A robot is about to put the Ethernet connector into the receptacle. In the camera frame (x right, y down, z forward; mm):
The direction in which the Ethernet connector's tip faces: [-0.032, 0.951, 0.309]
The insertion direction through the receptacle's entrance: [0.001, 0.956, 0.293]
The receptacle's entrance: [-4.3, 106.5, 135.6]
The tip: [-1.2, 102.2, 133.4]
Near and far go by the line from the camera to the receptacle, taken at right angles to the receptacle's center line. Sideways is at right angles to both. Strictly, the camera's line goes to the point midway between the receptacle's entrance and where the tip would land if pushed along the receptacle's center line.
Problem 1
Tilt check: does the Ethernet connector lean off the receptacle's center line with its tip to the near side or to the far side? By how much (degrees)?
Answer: 1.0° to the far side

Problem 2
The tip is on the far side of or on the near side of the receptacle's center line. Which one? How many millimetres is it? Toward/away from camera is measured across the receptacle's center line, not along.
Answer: 1.0 mm to the near side

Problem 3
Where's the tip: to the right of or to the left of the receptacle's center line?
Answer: Right

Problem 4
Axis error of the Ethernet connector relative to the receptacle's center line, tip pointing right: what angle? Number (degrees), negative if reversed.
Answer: -1.9
